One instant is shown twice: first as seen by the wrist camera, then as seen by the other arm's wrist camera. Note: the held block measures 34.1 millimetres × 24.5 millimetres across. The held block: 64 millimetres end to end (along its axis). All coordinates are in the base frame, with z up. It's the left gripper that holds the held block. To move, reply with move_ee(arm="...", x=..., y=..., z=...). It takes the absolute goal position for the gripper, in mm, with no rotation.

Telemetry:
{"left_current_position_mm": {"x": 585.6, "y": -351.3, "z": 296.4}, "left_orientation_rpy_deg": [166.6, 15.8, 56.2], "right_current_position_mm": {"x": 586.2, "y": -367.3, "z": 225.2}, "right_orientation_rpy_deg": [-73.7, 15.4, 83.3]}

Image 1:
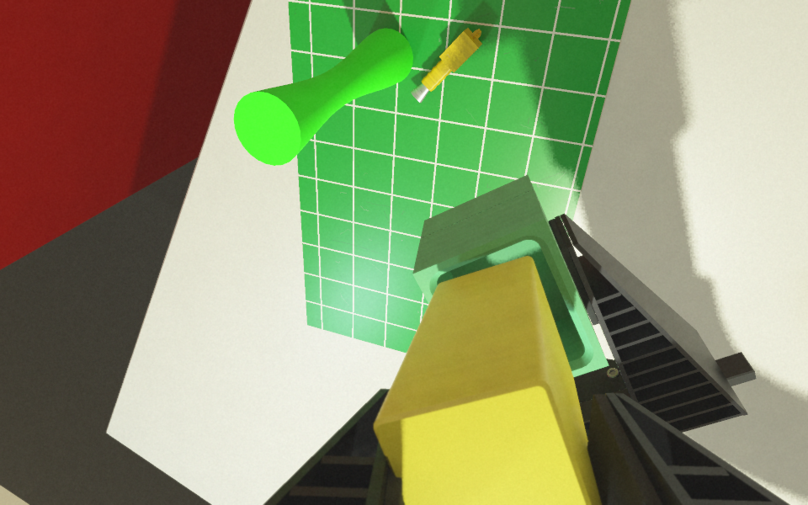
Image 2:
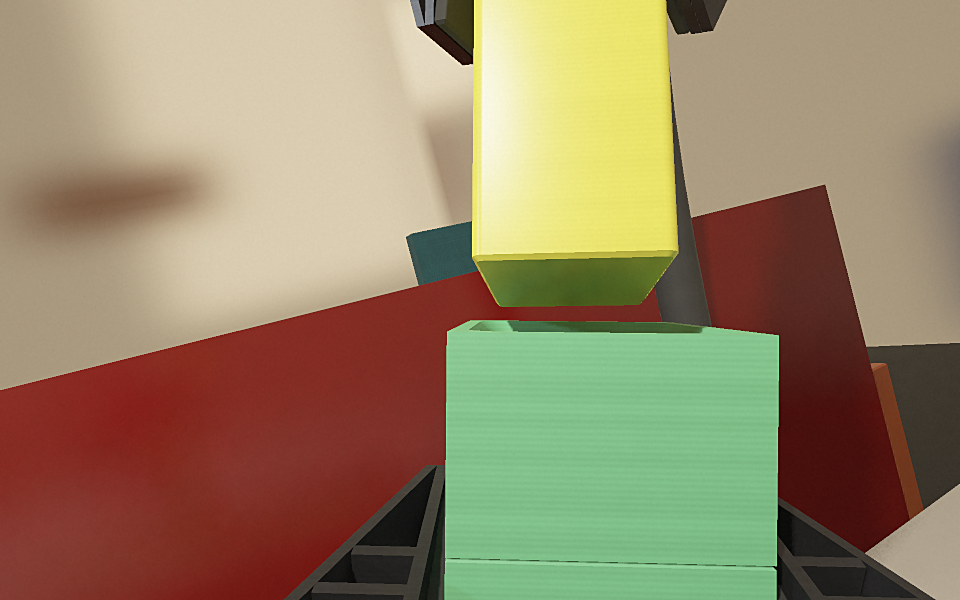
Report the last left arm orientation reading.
[166.6, 15.8, 56.2]
